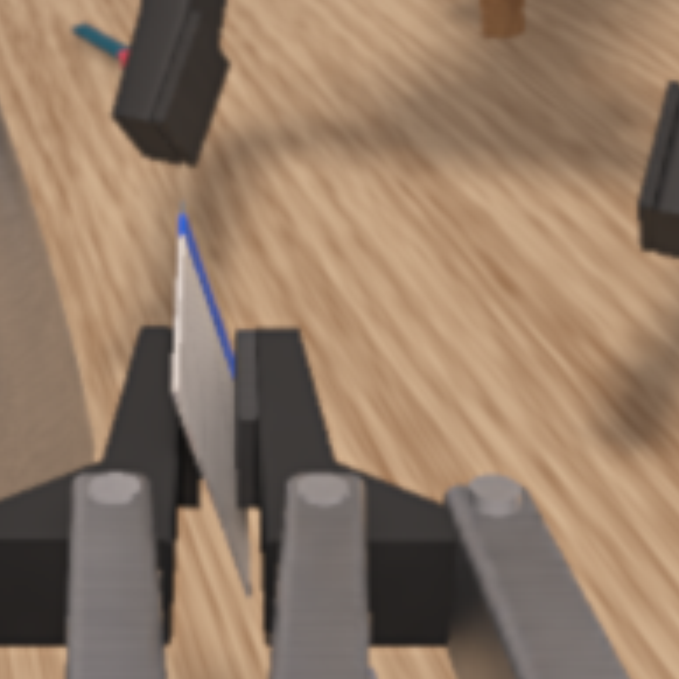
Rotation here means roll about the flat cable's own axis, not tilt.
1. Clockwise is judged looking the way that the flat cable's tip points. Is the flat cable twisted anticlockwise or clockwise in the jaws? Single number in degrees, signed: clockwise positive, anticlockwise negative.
-17
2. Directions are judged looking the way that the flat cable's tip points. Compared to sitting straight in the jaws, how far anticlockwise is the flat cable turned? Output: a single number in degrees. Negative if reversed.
17
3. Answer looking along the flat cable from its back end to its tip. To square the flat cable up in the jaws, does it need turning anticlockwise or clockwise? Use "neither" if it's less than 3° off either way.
Clockwise
